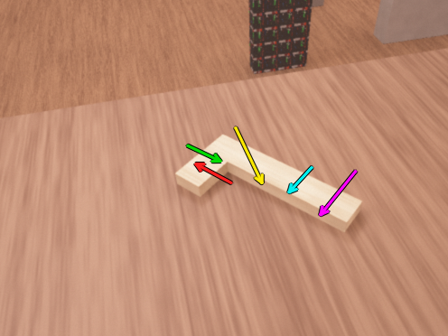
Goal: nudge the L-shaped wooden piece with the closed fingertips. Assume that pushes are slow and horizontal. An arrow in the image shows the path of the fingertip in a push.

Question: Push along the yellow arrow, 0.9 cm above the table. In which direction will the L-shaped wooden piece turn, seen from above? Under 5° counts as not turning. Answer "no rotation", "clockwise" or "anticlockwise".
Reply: anticlockwise
